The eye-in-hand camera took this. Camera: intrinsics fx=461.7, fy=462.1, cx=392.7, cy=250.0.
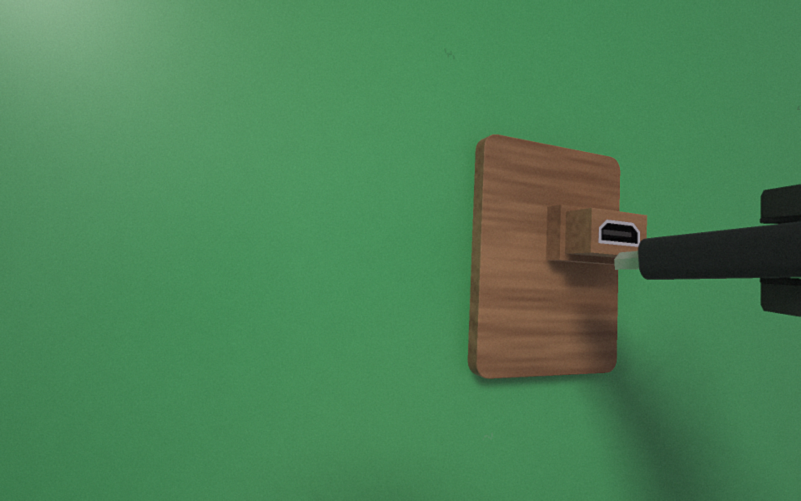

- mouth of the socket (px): (619, 233)
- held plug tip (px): (632, 260)
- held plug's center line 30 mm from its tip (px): (756, 253)
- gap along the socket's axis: 9 mm
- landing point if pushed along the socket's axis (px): (605, 261)
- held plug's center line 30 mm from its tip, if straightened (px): (756, 258)

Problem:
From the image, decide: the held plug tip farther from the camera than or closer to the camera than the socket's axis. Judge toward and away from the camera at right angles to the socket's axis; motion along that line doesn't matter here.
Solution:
closer

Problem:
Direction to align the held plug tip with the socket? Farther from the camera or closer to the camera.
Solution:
farther

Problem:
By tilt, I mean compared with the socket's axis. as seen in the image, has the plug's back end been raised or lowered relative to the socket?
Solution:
it's been raised.

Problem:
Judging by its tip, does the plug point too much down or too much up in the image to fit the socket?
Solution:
down

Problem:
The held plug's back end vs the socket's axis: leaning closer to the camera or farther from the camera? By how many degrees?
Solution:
0°

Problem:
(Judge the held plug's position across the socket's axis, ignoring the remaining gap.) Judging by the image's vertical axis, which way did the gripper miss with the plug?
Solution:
Down
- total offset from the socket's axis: 10 mm
